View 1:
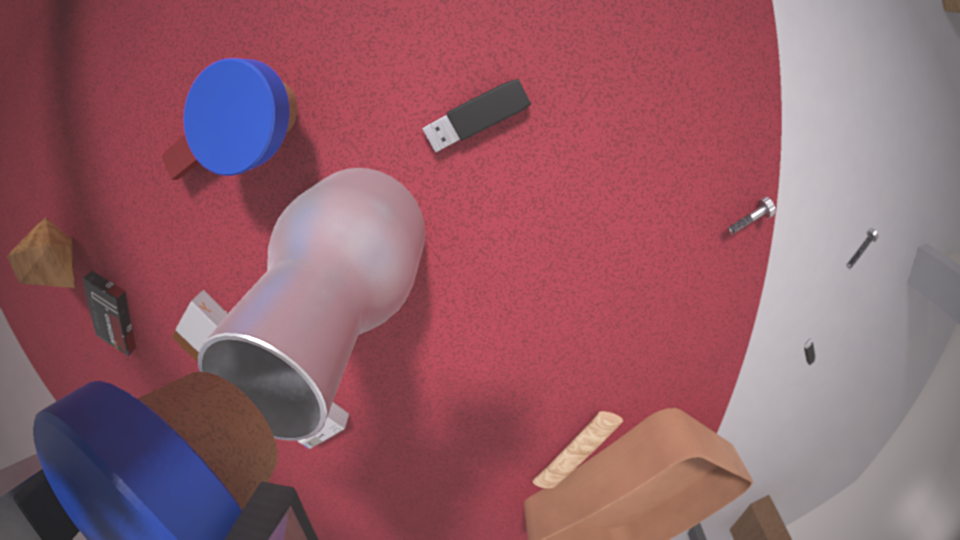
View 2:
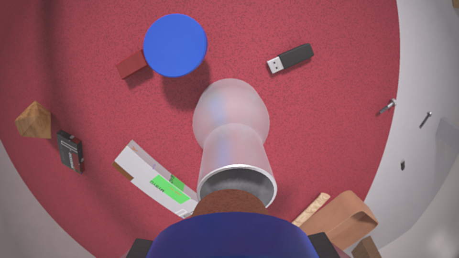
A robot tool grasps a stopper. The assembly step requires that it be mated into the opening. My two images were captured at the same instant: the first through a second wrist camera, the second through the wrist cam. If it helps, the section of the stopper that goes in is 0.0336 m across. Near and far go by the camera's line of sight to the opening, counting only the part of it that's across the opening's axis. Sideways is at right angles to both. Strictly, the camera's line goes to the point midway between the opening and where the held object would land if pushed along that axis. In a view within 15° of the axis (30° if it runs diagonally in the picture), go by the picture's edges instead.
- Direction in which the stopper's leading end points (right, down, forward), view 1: [-0.01, -0.18, 0.98]
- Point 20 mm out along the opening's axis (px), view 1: [225, 456]
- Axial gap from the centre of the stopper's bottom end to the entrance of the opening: 13.5 mm

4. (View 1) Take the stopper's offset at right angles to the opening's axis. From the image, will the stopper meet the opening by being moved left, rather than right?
No

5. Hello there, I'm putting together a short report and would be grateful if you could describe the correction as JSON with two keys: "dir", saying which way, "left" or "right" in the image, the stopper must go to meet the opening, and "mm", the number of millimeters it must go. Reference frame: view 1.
{"dir": "right", "mm": 3.2}
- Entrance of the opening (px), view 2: [237, 196]

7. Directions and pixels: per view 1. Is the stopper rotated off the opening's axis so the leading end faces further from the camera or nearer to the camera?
Further

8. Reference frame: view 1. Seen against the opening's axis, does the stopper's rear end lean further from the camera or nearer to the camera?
Nearer
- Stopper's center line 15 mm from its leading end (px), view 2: [231, 247]
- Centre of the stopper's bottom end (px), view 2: [230, 219]

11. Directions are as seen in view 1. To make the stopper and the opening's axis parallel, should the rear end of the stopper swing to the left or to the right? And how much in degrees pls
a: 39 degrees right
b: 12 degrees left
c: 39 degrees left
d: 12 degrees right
d

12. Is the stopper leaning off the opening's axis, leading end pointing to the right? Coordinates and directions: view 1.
Yes
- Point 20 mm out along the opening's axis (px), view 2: [240, 234]
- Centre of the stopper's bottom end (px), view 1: [222, 430]
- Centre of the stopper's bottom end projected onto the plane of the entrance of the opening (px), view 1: [245, 390]
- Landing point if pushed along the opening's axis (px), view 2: [229, 195]
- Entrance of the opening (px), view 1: [258, 394]
